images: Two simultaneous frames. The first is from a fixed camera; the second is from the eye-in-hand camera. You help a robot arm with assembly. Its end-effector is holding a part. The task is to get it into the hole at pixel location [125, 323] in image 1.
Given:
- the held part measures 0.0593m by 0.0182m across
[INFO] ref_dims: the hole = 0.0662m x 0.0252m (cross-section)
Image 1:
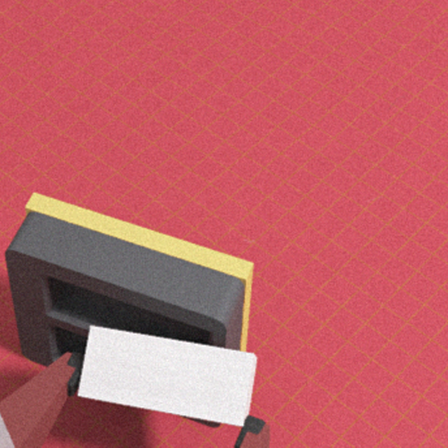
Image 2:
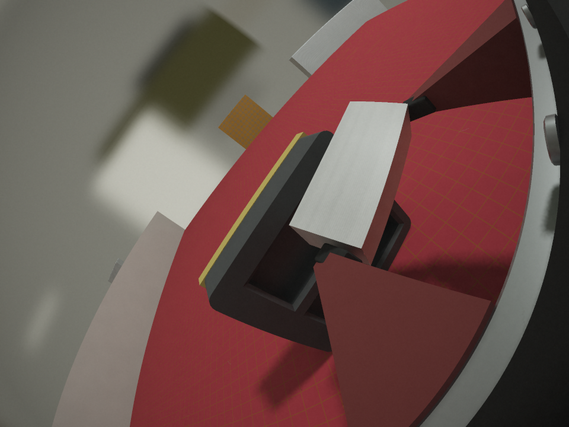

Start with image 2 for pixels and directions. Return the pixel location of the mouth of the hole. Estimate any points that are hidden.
(315, 233)
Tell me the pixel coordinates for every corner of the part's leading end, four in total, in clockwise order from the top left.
(350, 101), (360, 130), (309, 244), (288, 225)
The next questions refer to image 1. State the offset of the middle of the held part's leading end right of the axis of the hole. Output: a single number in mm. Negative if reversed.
19.2
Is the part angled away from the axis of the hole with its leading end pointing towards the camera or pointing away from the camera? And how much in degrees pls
25° towards
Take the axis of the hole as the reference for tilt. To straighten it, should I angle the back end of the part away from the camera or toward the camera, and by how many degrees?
Toward the camera, 25 degrees
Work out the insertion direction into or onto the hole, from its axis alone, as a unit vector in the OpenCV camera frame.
[0.40, -0.69, 0.60]
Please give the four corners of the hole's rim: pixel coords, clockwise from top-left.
(45, 277), (207, 333), (206, 369), (50, 314)
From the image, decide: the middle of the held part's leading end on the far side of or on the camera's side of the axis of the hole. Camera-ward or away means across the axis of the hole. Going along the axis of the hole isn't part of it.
Camera's side
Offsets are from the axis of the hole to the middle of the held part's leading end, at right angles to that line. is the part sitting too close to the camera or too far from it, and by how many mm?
too close to the camera, 20.1 mm
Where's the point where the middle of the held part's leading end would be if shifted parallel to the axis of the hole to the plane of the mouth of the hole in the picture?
(183, 321)
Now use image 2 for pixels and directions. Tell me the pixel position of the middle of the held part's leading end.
(332, 167)
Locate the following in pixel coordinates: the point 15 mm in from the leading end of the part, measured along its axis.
(368, 173)
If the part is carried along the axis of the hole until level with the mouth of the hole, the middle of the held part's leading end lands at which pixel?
(320, 168)
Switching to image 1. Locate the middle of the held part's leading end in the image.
(174, 341)
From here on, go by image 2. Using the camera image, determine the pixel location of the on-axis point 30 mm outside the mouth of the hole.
(360, 251)
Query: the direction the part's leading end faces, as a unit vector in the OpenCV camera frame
[-0.78, -0.21, 0.59]
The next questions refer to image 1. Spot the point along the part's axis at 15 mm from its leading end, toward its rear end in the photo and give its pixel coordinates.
(167, 383)
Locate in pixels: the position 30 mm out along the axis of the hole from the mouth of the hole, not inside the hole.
(93, 387)
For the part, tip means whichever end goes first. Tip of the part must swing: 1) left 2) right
2
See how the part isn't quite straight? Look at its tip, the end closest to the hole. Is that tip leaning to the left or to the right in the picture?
Left
